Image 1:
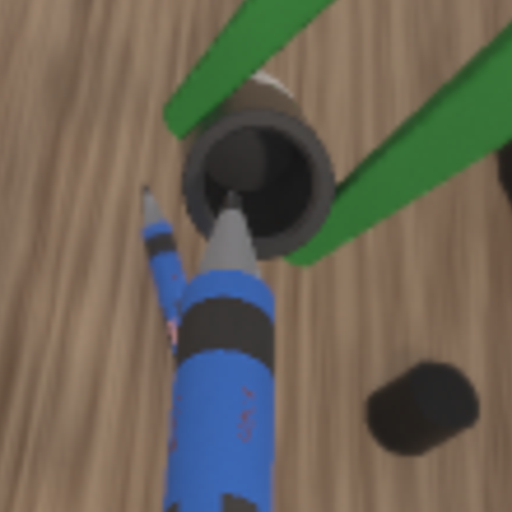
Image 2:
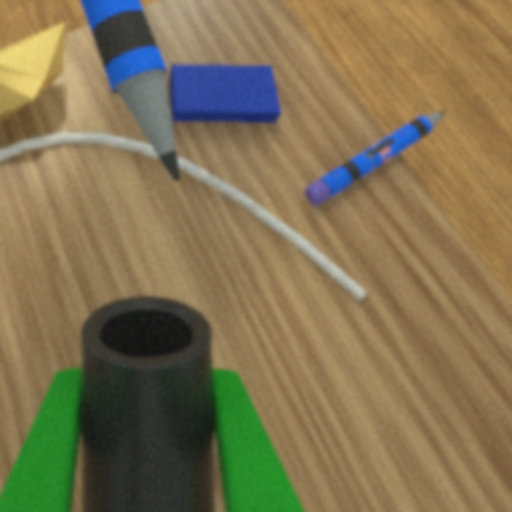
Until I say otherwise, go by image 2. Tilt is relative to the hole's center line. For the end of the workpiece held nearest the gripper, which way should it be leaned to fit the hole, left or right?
right

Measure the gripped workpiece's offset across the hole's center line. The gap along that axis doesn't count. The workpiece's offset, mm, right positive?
6.2 mm

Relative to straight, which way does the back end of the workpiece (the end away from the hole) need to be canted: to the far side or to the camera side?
Camera side

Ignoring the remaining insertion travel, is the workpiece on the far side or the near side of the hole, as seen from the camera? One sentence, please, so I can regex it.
It is on the far side.

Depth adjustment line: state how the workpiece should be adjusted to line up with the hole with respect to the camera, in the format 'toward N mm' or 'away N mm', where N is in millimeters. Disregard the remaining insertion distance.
toward 1.6 mm
